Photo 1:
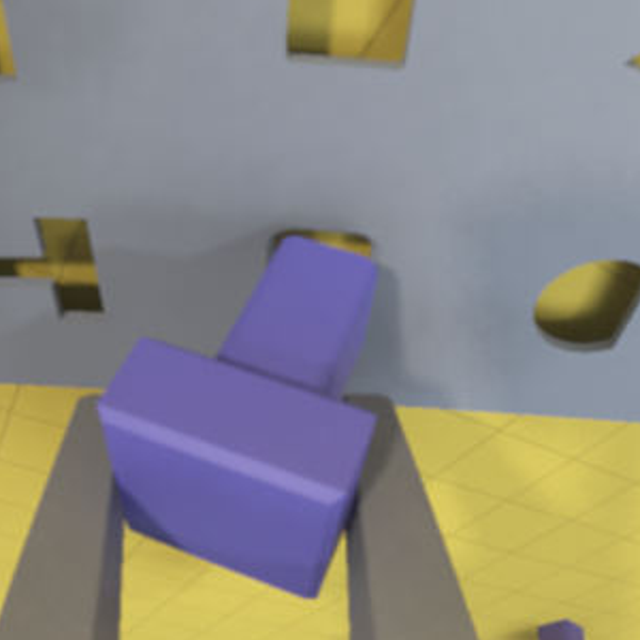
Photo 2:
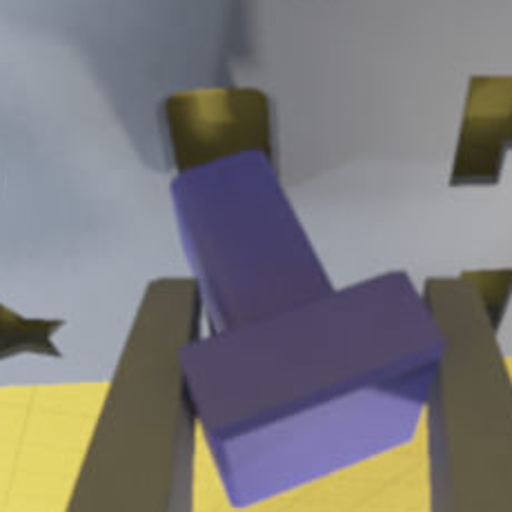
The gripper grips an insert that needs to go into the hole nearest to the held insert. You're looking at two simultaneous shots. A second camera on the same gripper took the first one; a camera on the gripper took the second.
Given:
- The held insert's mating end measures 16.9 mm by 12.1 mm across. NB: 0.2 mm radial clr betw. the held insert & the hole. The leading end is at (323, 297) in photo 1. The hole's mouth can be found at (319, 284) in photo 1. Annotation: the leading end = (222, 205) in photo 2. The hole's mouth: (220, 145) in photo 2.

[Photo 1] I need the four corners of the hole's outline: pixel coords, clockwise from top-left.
(275, 233), (375, 240), (358, 329), (270, 323)
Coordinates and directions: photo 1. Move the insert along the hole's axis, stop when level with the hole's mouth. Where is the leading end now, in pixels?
(323, 261)
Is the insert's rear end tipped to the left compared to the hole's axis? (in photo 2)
no
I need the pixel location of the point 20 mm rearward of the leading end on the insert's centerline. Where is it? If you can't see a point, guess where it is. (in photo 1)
(264, 419)
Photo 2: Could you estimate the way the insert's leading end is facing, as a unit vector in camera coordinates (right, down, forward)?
[-0.39, -0.80, 0.46]
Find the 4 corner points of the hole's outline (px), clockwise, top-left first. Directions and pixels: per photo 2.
(161, 98), (267, 91), (273, 188), (179, 194)
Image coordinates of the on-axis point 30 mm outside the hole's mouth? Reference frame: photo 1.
(317, 483)
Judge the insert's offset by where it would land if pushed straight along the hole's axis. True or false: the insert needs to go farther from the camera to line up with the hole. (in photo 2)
False
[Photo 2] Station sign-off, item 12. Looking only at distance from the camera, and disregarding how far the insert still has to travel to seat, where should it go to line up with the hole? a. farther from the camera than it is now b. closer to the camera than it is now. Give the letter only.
b
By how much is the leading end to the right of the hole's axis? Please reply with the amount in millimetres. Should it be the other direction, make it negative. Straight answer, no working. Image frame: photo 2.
0
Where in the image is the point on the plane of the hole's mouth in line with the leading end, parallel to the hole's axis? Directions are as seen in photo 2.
(222, 168)
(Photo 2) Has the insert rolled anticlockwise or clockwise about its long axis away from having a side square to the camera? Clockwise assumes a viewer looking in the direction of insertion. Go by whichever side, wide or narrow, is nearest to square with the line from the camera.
clockwise
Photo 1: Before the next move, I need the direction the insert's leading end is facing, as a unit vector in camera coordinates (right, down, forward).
[0.39, -0.76, 0.53]
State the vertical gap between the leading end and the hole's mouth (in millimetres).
6
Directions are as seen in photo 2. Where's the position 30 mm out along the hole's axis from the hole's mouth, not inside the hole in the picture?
(222, 358)
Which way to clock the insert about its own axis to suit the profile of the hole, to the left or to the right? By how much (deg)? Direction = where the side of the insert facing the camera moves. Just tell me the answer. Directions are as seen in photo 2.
0°
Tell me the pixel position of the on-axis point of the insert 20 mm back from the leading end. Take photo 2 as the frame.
(283, 337)
